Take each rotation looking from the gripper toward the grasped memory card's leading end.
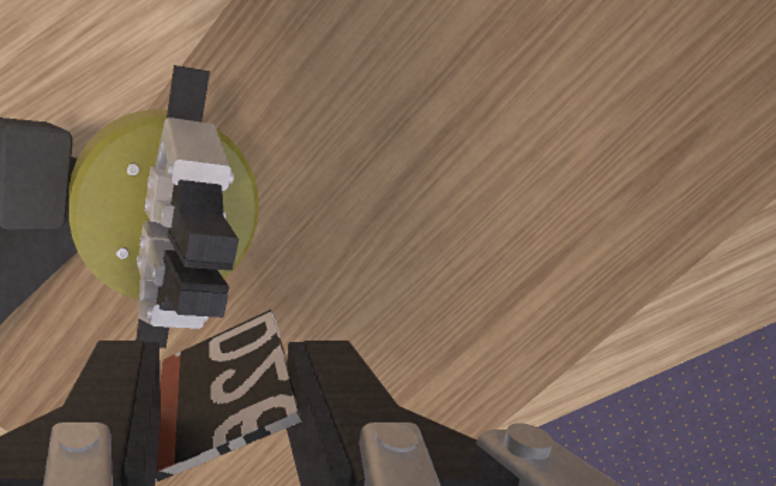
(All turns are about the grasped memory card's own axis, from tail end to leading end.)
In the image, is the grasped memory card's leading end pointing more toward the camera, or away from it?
Away

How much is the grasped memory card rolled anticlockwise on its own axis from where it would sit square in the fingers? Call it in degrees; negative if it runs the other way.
+28.6
